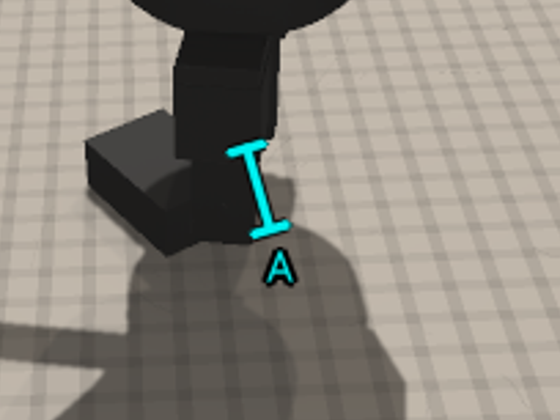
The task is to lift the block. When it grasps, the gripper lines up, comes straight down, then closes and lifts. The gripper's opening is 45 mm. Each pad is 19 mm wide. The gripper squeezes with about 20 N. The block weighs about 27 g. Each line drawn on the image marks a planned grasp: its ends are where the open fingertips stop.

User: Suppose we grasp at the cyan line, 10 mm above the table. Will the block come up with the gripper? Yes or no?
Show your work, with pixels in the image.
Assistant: Open fingertips: (246, 148) and (270, 229)
Way in: clear.
The fingers overlap it by 9 mm from their tips.
They only catch its edge, so the first finger pushes it aside.
Answer: No
